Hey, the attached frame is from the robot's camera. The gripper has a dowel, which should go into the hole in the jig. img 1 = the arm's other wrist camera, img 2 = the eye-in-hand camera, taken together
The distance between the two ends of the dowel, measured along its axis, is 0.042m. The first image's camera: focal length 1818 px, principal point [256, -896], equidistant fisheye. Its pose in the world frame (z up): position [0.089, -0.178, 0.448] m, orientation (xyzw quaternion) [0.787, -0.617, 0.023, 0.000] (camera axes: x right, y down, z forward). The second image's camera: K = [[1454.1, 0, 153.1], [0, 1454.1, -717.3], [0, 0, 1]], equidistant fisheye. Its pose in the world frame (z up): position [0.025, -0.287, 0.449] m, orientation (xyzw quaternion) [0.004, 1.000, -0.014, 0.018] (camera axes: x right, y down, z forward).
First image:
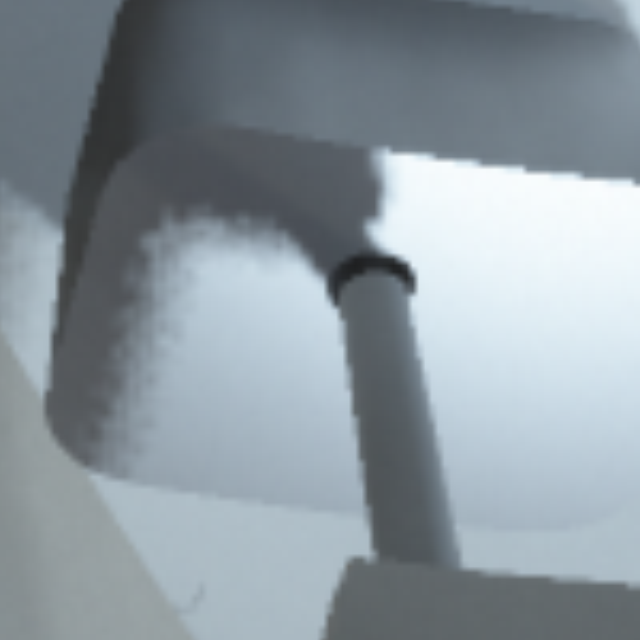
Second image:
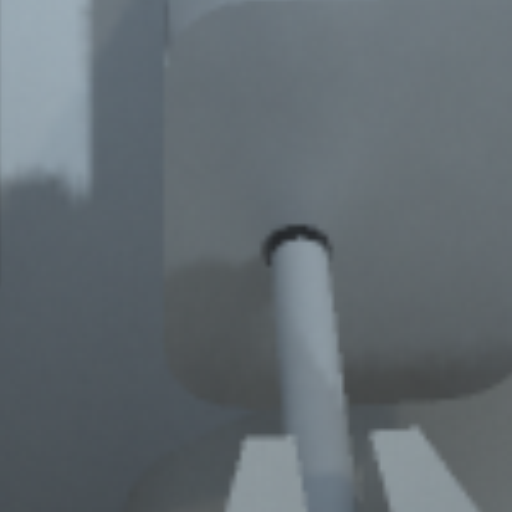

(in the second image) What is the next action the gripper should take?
It's lined up and straight, so push it straight in.
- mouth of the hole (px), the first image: [371, 286]
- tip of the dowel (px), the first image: [373, 298]
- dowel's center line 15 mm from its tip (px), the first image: [396, 435]
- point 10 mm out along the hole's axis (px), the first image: [386, 372]
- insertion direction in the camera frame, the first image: [-0.04, 0.03, 1.00]
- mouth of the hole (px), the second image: [295, 252]
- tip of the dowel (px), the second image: [299, 260]
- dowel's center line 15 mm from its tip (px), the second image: [309, 369]
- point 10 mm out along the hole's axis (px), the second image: [302, 321]
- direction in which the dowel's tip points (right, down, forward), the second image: [0.03, 0.03, 1.00]
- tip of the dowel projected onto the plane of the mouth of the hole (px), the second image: [298, 251]
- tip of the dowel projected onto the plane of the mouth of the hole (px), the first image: [371, 288]
